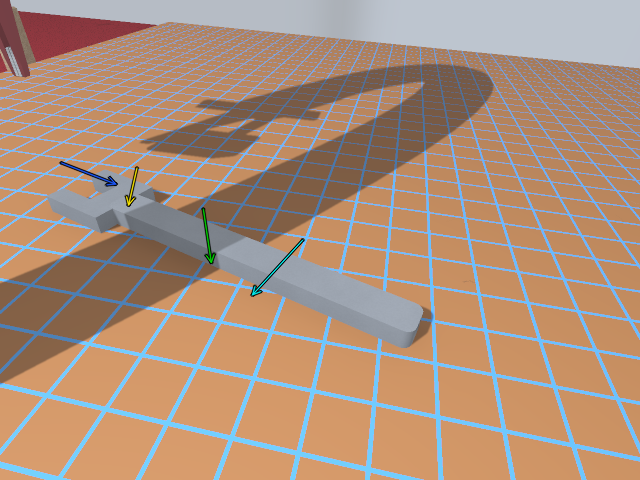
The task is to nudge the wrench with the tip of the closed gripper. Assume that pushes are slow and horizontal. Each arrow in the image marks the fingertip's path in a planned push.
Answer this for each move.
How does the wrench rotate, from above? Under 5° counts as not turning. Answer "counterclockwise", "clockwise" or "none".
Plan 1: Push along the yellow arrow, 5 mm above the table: counterclockwise
